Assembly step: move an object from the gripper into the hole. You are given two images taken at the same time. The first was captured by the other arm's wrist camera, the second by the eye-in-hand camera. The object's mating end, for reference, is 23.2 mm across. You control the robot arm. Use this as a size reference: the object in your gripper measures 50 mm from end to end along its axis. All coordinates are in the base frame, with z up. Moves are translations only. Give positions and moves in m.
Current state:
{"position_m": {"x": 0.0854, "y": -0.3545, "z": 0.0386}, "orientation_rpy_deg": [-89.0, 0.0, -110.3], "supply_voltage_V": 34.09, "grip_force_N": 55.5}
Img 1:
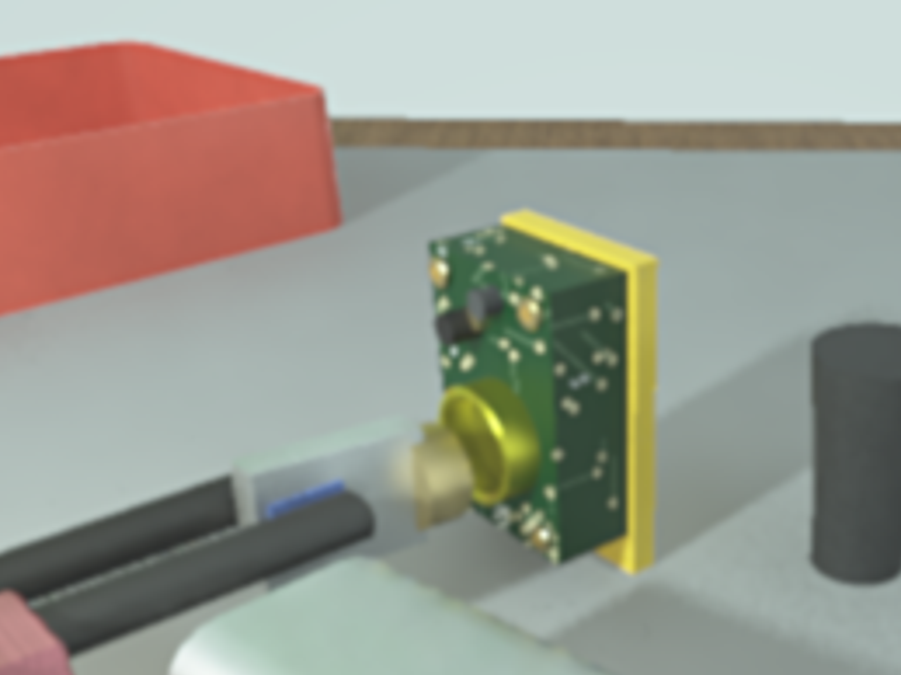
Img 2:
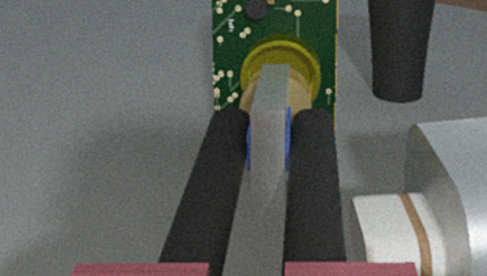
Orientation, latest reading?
[-89.0, 0.0, -110.3]

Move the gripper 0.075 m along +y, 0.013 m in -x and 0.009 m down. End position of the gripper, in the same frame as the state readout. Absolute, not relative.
{"x": 0.0724, "y": -0.2795, "z": 0.0296}
